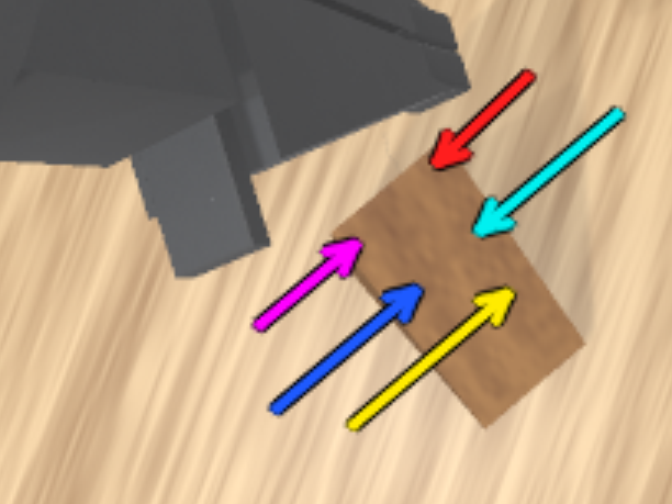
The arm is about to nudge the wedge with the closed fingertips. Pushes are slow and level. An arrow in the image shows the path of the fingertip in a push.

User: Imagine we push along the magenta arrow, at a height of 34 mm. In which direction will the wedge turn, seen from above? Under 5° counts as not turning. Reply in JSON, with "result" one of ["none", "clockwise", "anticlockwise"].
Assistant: {"result": "clockwise"}
